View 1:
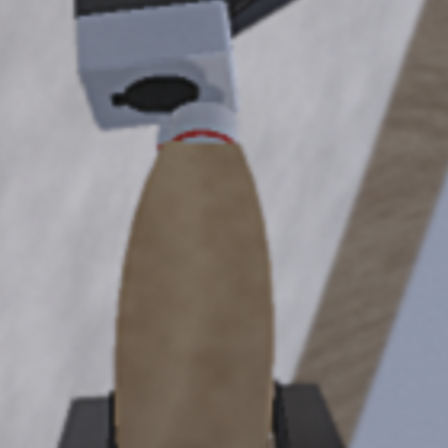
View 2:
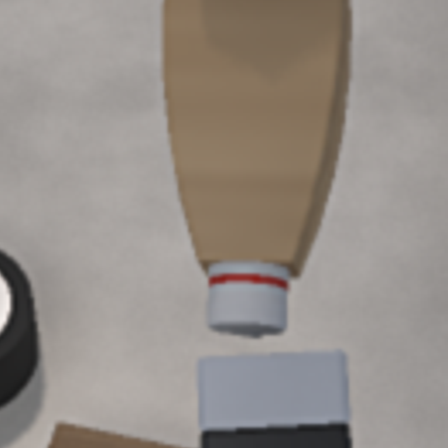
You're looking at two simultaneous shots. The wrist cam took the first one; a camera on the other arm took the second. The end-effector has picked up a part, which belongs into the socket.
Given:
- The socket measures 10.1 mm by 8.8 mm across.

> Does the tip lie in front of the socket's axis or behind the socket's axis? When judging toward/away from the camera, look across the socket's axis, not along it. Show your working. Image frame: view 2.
View 2: tip at (246, 329), socket at (271, 357)
View 1: tip at (204, 120), socket at (161, 94)
Let g be the gap along the axis, d the offset away from view 2's camera, and s the offset to the right in view 2
s ≈ -2.3 mm
In view 2 it looks 2.8 mm out along the axis: 1.0 g - 0.05 d = 2.8
In view 1 it looks 4.6 mm across the axis (right is positive): -1.0 d - 0.09 s = 4.6
Solving: g = 2.6 mm, d = -4.4 mm
=> In front
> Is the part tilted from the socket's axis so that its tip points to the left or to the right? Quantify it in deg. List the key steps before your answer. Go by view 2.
Tip at (246, 329)
30 mm back along its center line: (260, 33)
If it were straight, that would be at (230, 24)
The difference has a component of 29.4 px to the right
At about 10.14 px/mm, that's 29.4 / 10.14 = 2.9 mm
Its back end leans asin(2.9 / 30) = 6° that way, so its tip points to the left
=> 6 degrees left
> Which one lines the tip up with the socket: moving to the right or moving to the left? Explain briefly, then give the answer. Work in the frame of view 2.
Tip at (246, 329), socket at (271, 357)
Gap along the axis ≈ 2.6 mm
Pushed straight in, it lands at (247, 356)
Its miss has a component of 23.7 px to the left
Scale that way ≈ 10.22 px/mm
Offset = 23.7 / 10.22 = 2.3 mm
=> Right
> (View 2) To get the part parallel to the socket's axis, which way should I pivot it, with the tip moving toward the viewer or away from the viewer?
Away
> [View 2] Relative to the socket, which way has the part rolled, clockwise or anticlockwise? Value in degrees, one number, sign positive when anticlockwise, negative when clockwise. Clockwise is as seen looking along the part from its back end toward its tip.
-5
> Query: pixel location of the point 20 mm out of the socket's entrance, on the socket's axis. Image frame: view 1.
(175, 256)
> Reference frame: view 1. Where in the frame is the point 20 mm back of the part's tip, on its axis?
(199, 275)
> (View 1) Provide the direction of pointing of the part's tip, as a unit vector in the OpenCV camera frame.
[0.00, -0.87, 0.49]
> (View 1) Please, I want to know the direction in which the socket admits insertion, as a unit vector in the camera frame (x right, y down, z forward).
[-0.11, -0.91, 0.40]
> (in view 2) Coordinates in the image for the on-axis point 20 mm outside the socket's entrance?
(261, 158)
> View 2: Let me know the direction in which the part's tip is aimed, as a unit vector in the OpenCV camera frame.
[-0.03, 0.99, -0.17]
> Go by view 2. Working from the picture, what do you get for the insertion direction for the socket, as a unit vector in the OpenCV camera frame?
[0.06, 1.00, -0.07]
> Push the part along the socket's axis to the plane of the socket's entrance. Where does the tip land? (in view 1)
(202, 100)
